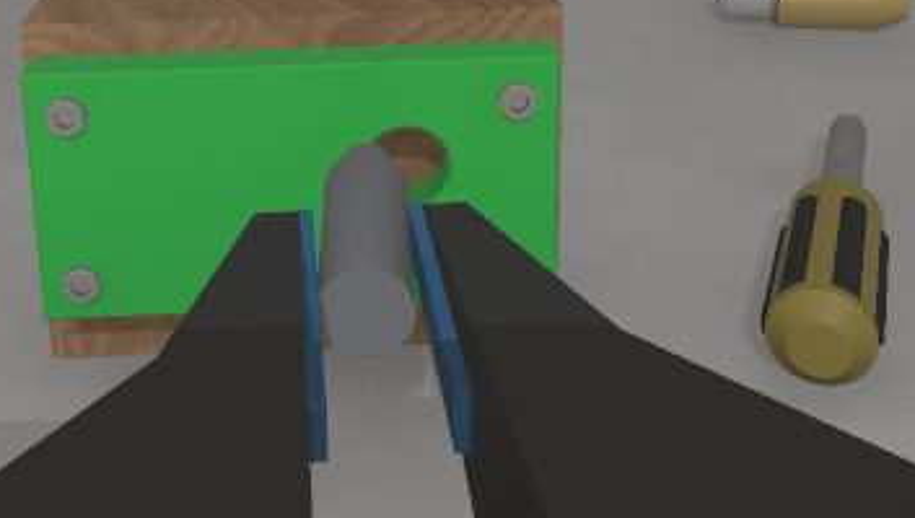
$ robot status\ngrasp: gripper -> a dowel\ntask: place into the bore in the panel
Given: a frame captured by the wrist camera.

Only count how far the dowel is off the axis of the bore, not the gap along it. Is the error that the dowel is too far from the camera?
No
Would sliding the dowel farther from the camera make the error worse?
No
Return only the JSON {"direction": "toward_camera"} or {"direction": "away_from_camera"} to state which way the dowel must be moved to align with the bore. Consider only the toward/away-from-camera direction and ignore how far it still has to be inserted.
{"direction": "away_from_camera"}
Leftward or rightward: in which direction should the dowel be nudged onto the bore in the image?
Rightward
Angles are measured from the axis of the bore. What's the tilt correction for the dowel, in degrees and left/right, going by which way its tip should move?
2° left
